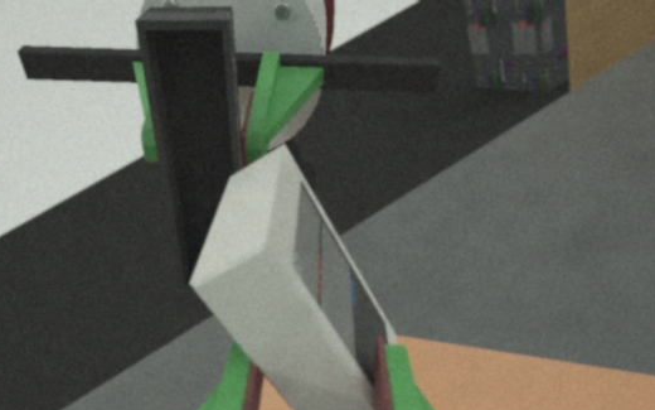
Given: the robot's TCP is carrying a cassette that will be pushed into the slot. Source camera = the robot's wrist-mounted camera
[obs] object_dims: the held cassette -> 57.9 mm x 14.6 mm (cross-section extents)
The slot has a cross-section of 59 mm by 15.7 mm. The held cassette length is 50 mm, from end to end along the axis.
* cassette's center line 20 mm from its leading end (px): (319, 303)

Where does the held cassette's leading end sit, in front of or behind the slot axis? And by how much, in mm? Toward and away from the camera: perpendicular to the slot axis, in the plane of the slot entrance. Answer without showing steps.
19 mm behind

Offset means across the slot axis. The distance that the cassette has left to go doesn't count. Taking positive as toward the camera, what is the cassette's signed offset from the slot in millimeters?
-19 mm
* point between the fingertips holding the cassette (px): (318, 354)

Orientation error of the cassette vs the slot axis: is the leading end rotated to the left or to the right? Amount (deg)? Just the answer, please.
6° right

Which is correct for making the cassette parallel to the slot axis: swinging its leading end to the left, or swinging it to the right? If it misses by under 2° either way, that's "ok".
left

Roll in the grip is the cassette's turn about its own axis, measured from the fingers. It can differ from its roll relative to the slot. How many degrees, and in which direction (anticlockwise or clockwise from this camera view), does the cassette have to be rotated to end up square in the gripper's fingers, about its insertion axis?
30°, clockwise

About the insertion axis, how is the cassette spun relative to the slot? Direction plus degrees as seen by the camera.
CCW 30°
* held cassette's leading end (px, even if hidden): (320, 261)
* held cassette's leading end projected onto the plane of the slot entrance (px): (317, 244)

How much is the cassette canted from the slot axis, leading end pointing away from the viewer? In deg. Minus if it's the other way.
0
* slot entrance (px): (201, 174)
